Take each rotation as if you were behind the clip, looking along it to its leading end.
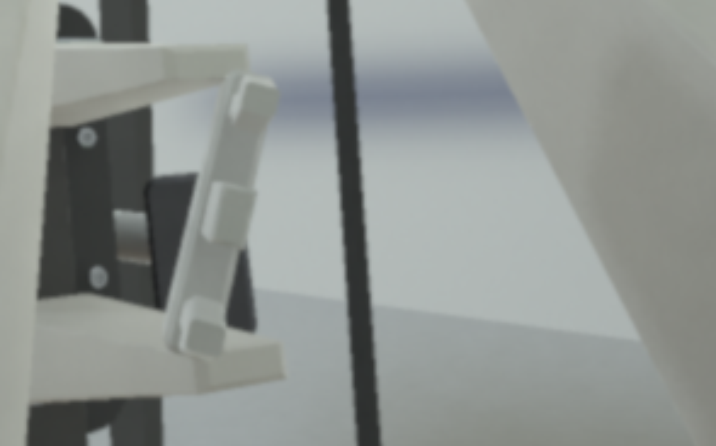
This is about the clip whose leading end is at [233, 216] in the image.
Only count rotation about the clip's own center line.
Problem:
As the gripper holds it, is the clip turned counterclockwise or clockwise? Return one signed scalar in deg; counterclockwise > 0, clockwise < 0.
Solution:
20
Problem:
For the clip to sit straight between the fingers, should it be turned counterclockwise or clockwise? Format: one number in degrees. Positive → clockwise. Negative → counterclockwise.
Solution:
20
